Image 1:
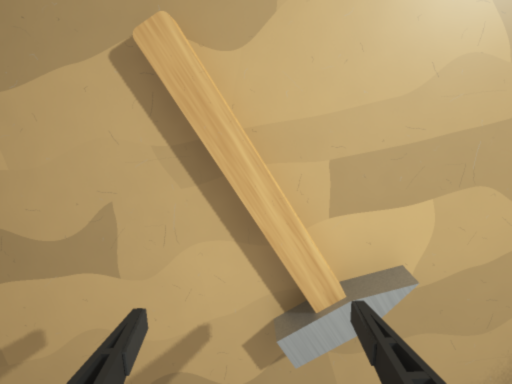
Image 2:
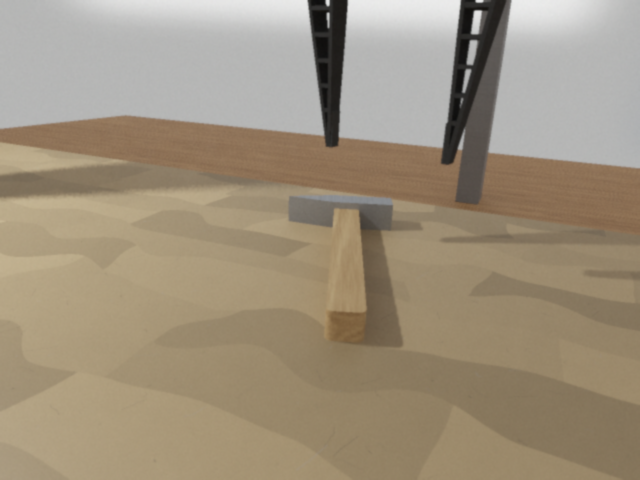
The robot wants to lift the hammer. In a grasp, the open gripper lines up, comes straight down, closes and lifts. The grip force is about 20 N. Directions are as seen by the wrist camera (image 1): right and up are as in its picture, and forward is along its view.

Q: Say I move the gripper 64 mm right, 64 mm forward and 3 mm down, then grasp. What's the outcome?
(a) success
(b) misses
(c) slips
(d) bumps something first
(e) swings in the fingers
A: d

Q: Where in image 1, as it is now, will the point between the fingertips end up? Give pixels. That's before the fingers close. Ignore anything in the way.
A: (365, 280)

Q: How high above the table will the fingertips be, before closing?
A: 9 mm

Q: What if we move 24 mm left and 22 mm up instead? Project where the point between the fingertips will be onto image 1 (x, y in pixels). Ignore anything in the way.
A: (186, 255)
